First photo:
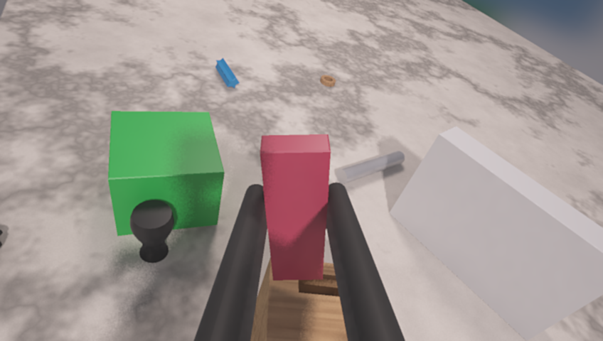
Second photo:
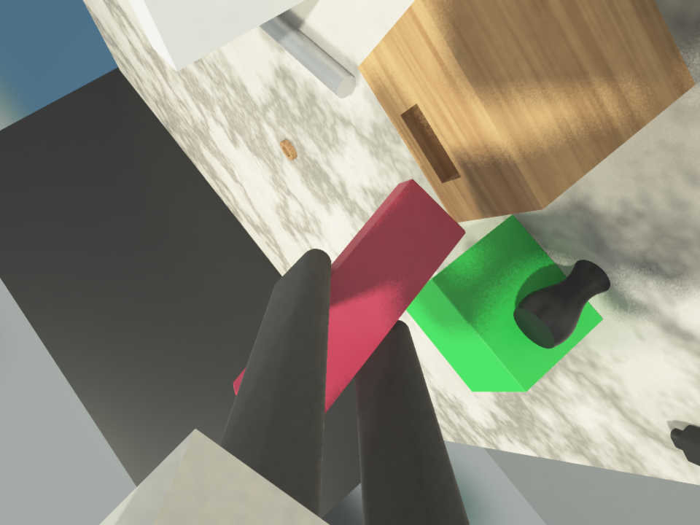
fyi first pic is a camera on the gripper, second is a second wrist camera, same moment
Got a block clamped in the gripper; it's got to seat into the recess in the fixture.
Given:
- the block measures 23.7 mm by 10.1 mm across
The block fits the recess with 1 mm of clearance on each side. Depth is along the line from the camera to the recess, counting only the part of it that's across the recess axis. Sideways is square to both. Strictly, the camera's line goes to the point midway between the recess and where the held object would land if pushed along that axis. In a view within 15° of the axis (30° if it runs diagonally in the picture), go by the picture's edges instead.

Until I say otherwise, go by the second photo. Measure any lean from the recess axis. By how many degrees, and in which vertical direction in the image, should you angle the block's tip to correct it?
14° down
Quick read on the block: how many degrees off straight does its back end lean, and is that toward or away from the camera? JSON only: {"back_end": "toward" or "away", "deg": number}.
{"back_end": "away", "deg": 4}
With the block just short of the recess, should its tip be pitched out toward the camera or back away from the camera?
Back away from the camera
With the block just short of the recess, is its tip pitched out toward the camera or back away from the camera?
Out toward the camera
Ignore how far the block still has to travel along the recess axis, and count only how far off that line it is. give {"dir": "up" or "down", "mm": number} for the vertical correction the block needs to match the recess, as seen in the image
{"dir": "up", "mm": 16}
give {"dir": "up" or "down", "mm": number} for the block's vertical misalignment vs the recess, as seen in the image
{"dir": "down", "mm": 16}
